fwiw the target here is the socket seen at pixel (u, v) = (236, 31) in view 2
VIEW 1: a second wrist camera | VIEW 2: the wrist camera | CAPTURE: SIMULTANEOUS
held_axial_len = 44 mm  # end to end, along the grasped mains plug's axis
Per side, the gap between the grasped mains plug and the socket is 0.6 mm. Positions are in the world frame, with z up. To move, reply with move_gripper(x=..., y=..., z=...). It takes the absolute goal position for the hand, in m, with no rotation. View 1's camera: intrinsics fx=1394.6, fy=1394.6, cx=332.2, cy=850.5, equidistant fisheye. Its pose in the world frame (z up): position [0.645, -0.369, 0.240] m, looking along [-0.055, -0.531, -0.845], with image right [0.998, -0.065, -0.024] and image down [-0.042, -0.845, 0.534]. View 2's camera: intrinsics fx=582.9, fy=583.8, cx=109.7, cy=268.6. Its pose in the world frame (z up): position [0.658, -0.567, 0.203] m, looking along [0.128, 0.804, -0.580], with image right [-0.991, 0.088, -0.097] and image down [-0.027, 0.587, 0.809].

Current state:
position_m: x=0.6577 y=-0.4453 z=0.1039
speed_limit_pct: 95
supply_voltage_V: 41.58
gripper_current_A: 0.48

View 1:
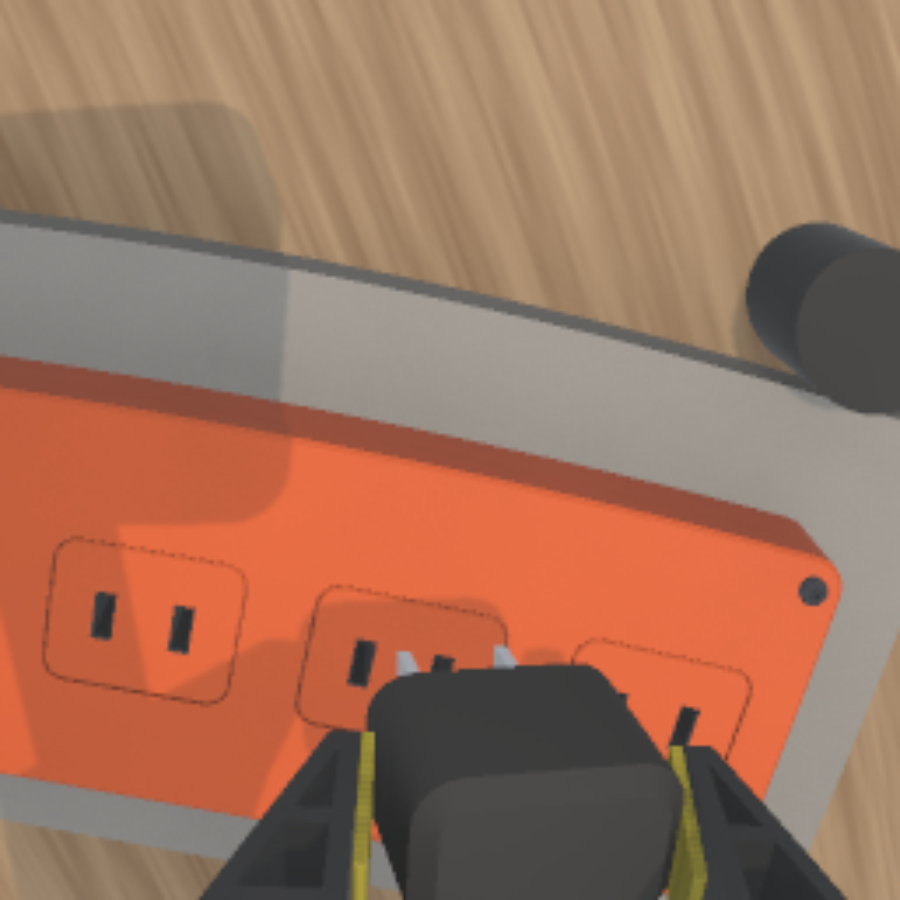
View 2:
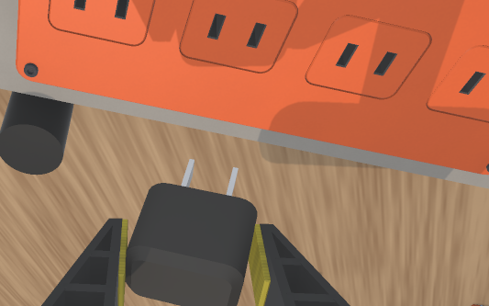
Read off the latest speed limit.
95%
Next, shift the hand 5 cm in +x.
move_gripper(x=0.7077, y=-0.4453, z=0.1039)
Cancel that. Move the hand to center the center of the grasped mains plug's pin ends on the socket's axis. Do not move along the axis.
move_gripper(x=0.6513, y=-0.4642, z=0.1039)
